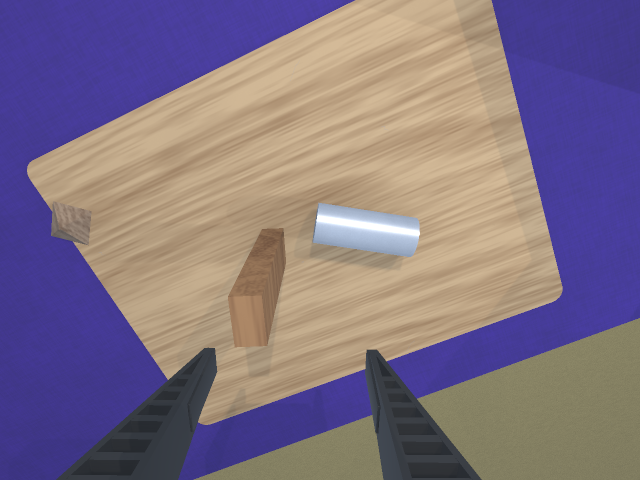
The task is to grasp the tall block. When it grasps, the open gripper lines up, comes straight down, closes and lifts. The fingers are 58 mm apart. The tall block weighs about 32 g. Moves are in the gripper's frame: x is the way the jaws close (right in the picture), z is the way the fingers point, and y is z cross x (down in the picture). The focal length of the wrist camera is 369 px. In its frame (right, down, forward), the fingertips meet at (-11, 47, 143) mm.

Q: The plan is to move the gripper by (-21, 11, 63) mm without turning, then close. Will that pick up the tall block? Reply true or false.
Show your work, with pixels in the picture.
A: Open fingertips: (210, 305) and (314, 306)
Their height above the table: 89 mm
Way in: clear.
The fingers overlap it by 23 mm from their tips.
Width at the pads: 17 mm
Once gripped, the pads press on it head-on.
Weight: about 32 g
Center of mass: (264, 275), 4 mm horizontally from the middle of where it's gripped
The pads can hold that.
Answer: true
